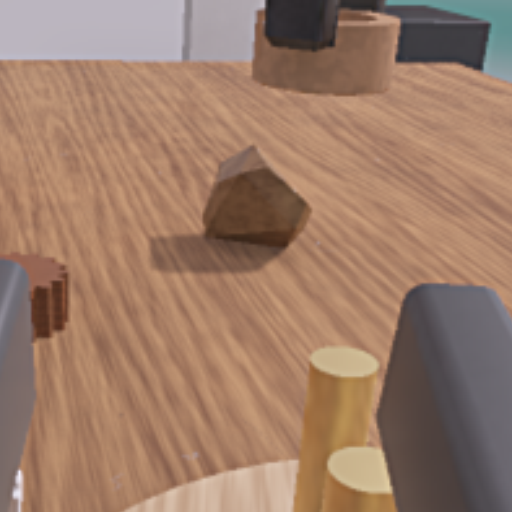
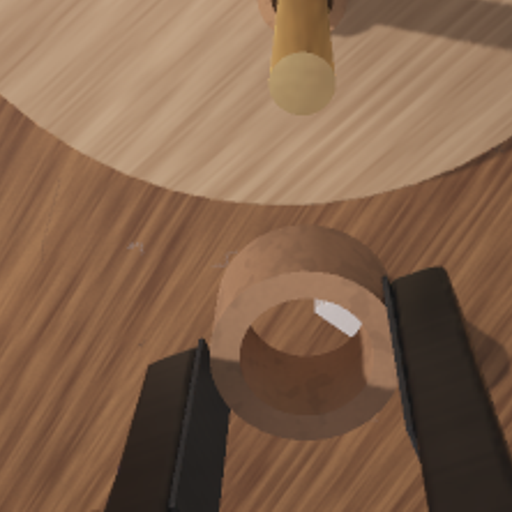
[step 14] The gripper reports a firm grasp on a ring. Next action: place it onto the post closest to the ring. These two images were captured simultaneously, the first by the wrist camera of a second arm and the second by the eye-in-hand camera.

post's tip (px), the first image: (344, 361)
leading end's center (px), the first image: (320, 82)
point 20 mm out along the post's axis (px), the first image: (360, 241)
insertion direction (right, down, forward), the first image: [-0.04, 0.89, 0.45]
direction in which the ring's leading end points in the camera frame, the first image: [-0.04, 0.89, 0.45]
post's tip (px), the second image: (302, 84)
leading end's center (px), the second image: (306, 303)
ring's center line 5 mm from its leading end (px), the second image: (306, 331)
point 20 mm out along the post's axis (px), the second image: (302, 138)
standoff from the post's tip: 41.5 mm
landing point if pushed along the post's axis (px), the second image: (305, 143)
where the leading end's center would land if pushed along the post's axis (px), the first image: (292, 340)
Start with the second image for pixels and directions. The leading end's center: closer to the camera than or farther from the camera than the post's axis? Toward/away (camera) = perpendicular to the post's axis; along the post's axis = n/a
farther
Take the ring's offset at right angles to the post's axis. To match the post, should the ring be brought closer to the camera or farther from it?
Closer
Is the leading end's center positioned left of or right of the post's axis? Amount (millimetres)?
right, 0.4 mm
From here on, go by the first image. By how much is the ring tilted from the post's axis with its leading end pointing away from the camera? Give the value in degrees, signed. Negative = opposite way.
0
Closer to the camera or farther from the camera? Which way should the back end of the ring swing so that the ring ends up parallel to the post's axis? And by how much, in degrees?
0°
